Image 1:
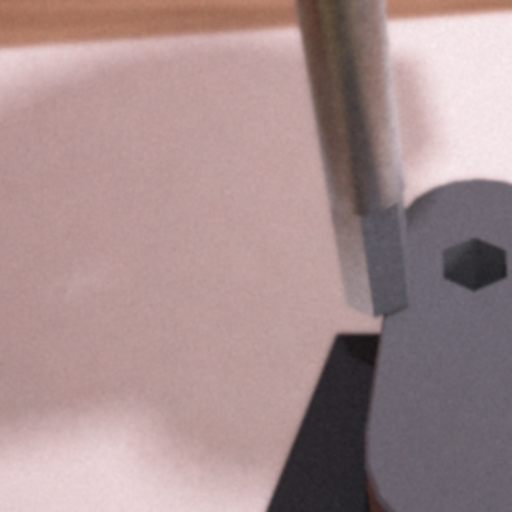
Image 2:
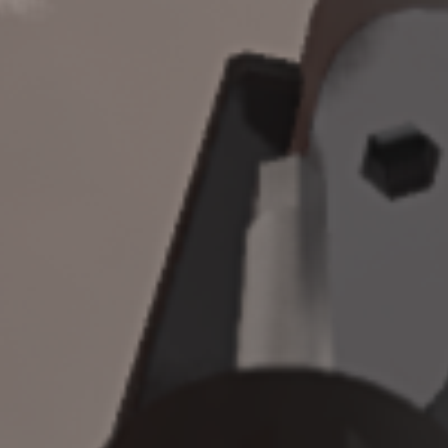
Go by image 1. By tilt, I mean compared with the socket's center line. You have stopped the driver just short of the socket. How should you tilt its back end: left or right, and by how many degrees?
Right, 2°
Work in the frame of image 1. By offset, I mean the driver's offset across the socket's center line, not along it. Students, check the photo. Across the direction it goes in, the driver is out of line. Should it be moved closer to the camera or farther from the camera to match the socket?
Farther
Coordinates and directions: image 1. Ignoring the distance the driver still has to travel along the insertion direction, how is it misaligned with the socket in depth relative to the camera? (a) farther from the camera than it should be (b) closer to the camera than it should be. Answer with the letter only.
b
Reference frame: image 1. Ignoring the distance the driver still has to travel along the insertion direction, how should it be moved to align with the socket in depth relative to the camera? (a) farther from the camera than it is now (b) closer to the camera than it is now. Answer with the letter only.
a
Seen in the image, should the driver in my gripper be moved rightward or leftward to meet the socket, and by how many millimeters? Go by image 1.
Rightward, 8 mm
